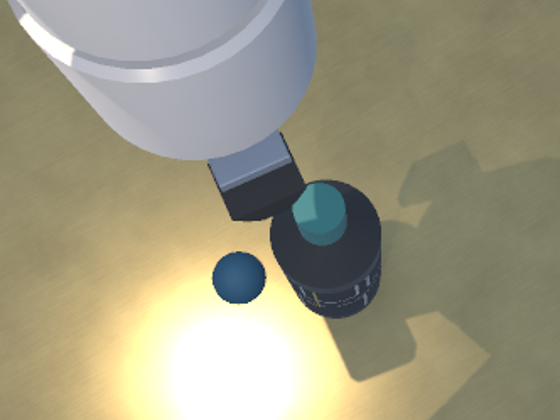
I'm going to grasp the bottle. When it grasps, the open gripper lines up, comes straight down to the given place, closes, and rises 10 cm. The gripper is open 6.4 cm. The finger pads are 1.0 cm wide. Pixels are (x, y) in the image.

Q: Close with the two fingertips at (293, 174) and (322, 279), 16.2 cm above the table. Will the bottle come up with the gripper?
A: Yes.
